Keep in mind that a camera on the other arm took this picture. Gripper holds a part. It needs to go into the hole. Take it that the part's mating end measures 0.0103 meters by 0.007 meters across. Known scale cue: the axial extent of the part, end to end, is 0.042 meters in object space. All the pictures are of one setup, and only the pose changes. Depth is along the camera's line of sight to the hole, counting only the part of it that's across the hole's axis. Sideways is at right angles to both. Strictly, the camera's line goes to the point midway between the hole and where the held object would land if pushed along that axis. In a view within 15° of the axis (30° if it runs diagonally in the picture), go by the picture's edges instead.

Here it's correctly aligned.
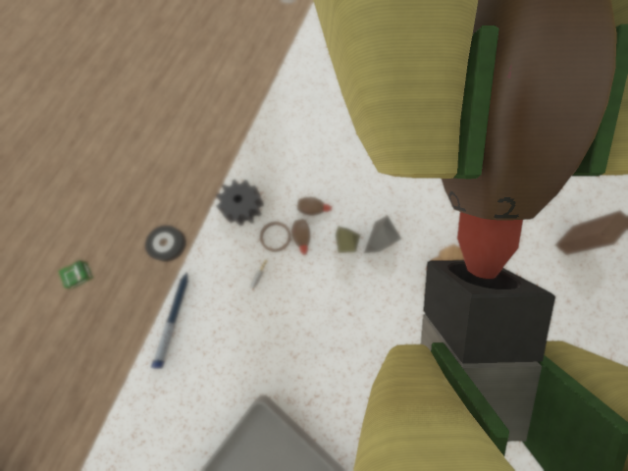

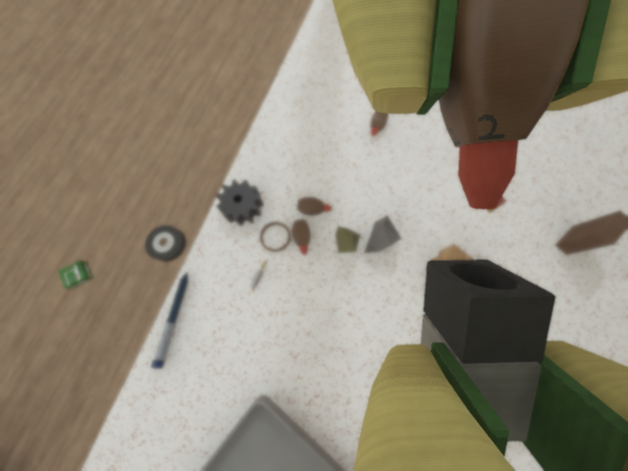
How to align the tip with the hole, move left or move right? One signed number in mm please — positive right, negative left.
1

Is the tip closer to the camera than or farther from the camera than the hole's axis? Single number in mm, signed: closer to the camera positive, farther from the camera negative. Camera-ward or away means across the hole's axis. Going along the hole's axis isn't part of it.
-2

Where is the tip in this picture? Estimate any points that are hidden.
[481, 207]

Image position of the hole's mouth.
[481, 273]

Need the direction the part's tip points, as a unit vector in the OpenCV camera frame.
[0.07, 0.97, 0.23]

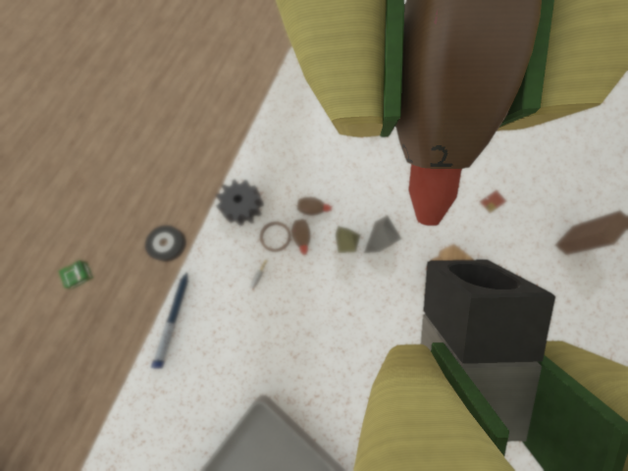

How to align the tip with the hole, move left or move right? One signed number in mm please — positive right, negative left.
9

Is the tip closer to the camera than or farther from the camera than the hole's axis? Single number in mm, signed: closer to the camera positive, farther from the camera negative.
-2

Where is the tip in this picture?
[427, 222]

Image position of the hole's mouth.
[481, 273]

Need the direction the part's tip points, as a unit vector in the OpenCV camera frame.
[0.01, 0.94, 0.34]

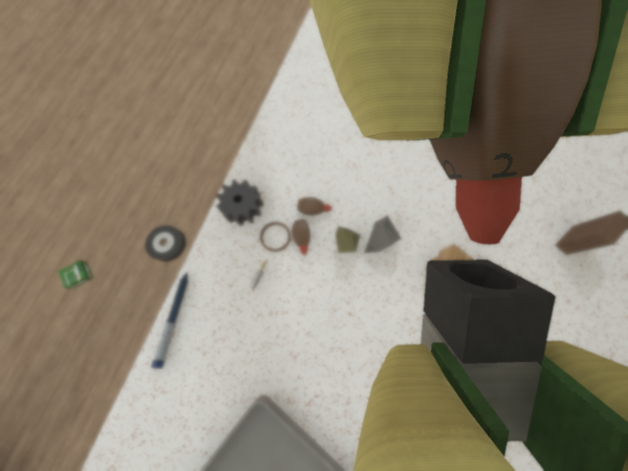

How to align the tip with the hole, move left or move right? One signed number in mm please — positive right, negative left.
0

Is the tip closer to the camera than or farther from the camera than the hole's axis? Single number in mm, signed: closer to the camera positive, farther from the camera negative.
0

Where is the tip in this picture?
[484, 240]

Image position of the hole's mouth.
[481, 273]

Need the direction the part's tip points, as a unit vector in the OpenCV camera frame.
[0.10, 0.97, 0.22]

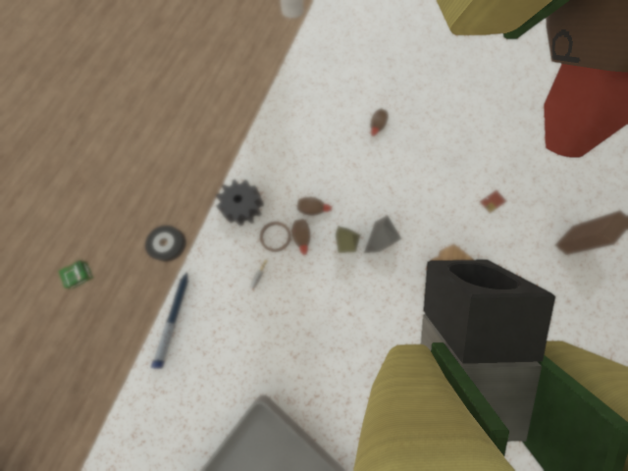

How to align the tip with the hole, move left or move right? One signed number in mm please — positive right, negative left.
-8

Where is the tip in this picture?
[563, 151]

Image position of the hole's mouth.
[481, 273]

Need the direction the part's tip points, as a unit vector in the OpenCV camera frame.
[0.03, 0.79, 0.62]

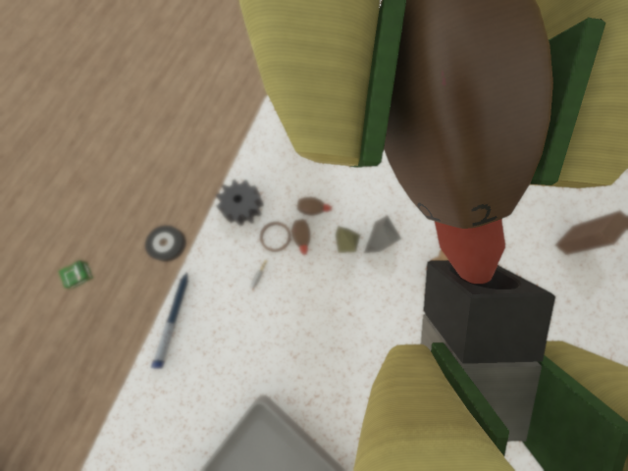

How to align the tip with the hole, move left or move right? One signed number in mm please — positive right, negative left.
1

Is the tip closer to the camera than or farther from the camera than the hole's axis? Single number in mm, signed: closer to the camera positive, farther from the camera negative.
4

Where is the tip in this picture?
[475, 276]

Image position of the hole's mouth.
[481, 273]

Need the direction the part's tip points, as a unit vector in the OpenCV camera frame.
[0.29, 0.93, 0.23]

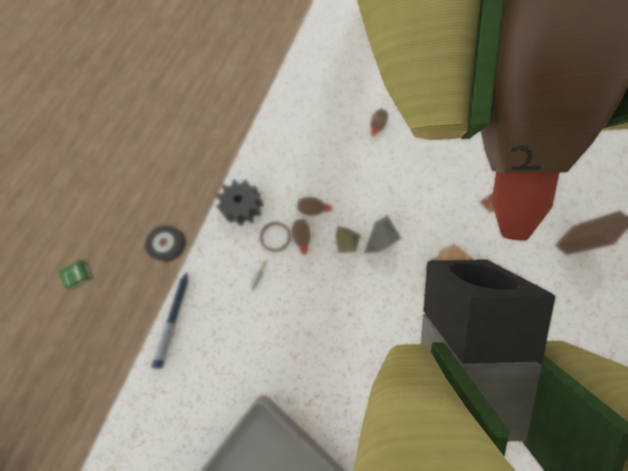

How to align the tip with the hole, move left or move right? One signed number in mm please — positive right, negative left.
-4

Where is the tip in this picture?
[513, 237]

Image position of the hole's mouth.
[481, 273]

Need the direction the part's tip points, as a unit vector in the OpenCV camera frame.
[0.01, 0.97, 0.24]

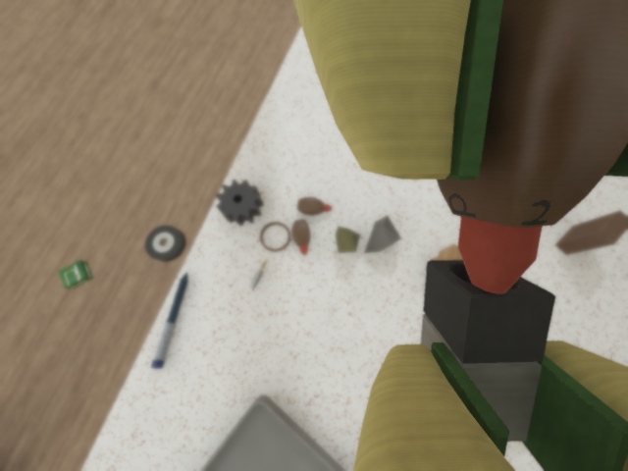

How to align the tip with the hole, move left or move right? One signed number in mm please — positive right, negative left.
-1

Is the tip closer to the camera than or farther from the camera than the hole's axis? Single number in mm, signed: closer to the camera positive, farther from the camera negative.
6

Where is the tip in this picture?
[488, 286]

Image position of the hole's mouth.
[481, 273]

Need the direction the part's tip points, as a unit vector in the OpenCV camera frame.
[0.02, 0.97, 0.23]
